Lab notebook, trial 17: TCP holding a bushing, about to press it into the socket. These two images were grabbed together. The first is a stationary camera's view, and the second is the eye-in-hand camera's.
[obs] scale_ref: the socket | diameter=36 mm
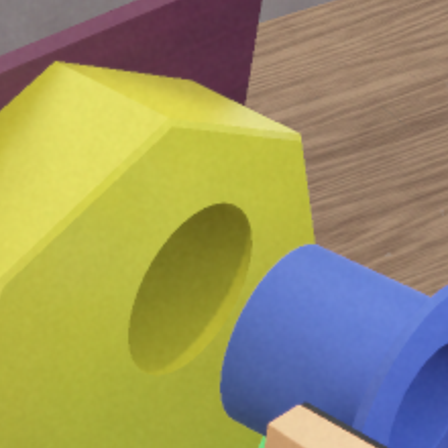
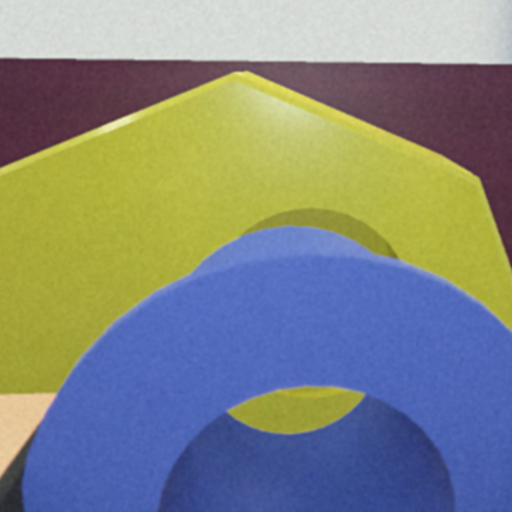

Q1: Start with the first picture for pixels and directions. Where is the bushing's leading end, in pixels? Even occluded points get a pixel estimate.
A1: [278, 333]

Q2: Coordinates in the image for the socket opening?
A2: [191, 290]

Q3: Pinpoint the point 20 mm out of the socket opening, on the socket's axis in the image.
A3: [274, 335]

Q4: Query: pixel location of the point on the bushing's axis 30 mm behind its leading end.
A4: [418, 402]

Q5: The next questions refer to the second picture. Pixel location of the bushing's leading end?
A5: [291, 349]

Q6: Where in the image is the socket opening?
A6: [310, 305]

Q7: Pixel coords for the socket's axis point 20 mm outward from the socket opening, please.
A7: [313, 361]

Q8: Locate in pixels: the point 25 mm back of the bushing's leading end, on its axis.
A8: [303, 469]

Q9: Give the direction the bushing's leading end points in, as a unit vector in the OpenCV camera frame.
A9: [-0.08, -0.16, 0.98]

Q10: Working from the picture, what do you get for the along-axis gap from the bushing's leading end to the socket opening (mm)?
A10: 23 mm

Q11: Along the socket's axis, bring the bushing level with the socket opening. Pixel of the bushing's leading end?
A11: [292, 289]

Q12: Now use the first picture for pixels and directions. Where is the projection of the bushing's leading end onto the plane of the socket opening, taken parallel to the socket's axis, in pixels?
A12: [182, 281]

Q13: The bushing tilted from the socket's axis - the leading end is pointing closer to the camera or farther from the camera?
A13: Closer

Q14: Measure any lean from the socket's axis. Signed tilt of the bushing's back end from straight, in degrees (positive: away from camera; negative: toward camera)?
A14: +2.3°

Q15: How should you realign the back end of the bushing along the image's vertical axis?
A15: Tilt it down

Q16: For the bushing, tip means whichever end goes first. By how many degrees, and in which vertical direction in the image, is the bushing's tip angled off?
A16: 2.4° down

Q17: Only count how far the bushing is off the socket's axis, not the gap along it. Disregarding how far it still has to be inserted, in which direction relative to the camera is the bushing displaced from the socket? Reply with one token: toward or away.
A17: toward

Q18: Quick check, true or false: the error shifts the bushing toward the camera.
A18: True
